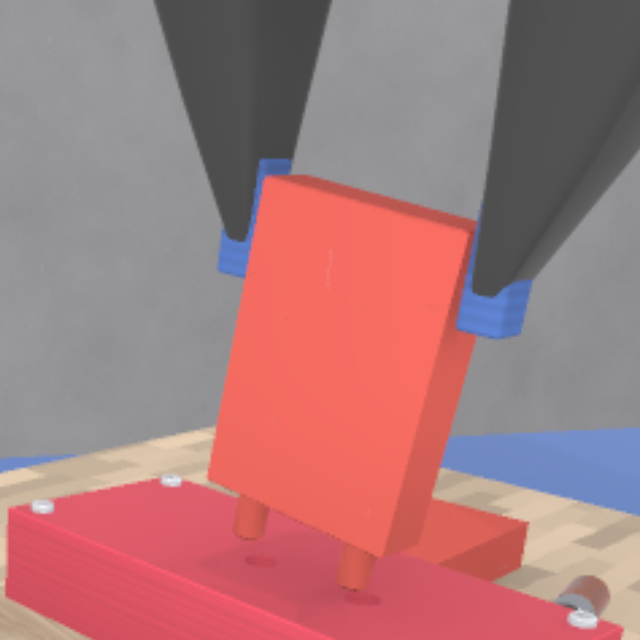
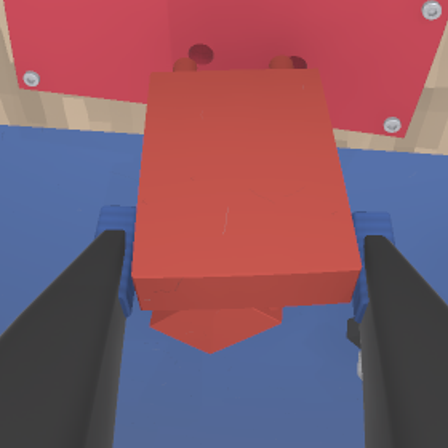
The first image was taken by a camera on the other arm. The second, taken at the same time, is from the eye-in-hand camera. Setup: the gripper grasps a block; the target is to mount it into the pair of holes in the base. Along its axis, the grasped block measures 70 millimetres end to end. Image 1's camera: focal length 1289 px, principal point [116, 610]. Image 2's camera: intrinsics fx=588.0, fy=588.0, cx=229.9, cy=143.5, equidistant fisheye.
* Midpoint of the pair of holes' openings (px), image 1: [310, 579]
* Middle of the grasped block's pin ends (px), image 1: [297, 559]
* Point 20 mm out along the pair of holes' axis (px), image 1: [321, 481]
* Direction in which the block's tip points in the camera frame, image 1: [-0.15, 0.88, 0.45]
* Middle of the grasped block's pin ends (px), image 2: [233, 64]
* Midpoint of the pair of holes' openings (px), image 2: [247, 60]
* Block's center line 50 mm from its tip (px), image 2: [242, 211]
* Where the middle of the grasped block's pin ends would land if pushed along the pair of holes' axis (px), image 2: [234, 57]
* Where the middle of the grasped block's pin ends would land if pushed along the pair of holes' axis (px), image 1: [296, 573]

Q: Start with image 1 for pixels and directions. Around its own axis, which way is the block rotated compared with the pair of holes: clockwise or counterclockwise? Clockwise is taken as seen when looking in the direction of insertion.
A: Counterclockwise

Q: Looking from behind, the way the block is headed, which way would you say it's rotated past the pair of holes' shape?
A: Counterclockwise.

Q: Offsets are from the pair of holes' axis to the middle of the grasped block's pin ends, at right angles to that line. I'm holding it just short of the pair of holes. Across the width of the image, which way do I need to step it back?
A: To the right.

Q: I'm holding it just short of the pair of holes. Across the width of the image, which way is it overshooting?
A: To the left.

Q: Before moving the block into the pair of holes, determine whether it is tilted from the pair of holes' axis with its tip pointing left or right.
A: Left

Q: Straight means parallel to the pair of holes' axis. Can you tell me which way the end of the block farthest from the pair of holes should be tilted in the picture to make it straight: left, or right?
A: Left

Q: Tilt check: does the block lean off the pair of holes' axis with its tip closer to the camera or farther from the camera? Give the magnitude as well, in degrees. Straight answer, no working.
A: Farther, 5°

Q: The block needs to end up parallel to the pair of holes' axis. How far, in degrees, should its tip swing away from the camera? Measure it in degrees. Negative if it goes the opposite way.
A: -5

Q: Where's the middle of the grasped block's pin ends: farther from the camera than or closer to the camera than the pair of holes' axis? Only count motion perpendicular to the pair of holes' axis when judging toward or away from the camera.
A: Farther

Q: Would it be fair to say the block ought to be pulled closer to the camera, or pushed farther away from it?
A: pulled
